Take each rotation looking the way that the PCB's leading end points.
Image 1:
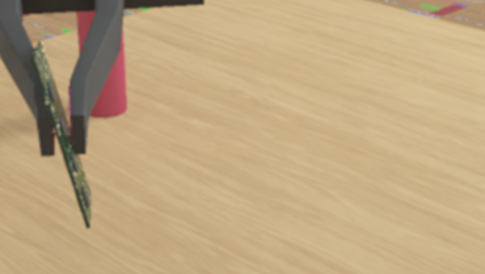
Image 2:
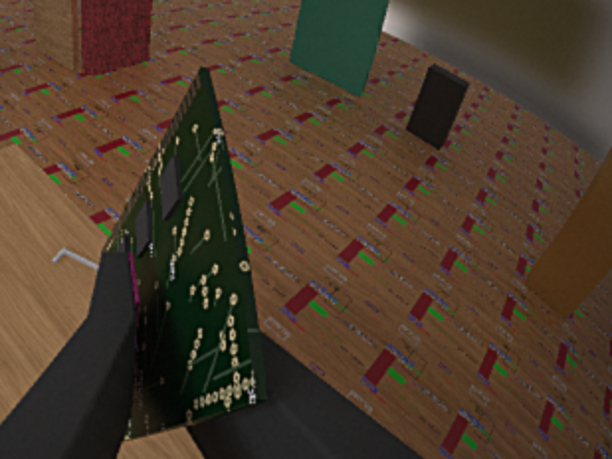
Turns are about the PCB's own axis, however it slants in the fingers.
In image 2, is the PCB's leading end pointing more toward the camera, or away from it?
Away
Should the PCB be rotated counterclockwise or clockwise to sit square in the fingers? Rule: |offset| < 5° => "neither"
Counterclockwise
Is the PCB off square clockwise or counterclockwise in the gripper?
Clockwise
